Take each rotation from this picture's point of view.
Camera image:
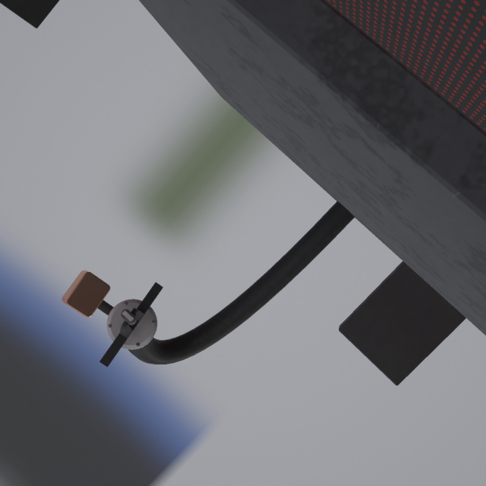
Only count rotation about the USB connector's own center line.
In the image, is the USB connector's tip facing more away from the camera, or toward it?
Toward
